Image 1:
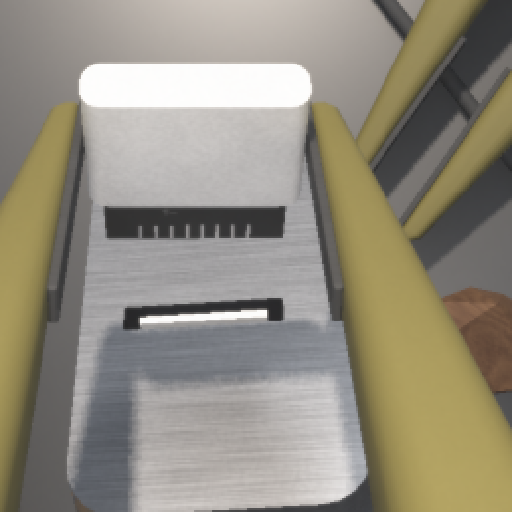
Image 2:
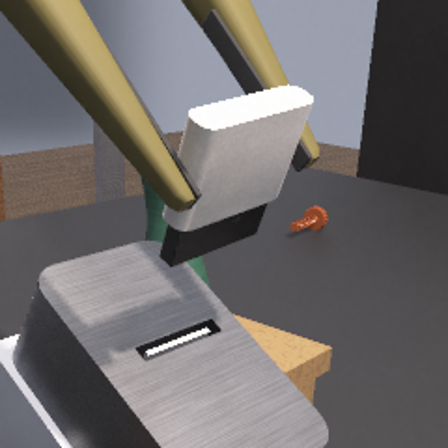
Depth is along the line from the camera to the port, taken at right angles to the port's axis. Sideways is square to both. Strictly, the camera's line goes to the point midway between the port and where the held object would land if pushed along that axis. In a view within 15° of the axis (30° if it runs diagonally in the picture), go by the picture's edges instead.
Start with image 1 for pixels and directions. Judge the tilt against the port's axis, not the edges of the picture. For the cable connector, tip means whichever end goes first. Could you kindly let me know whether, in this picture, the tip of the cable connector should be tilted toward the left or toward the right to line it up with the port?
The tip should be tilted toward the right.

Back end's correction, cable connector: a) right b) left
b

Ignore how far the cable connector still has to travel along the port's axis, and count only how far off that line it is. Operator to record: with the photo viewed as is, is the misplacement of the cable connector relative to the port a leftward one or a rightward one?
Rightward

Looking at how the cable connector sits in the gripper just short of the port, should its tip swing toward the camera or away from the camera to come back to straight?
Its tip should swing 7.9° toward the camera.

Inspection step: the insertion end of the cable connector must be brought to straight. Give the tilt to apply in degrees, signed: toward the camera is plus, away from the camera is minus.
7.9°

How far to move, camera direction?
5 mm away from the camera.

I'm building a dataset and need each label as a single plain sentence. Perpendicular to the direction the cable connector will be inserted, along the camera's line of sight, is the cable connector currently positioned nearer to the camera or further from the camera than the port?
It is positioned nearer to the camera.
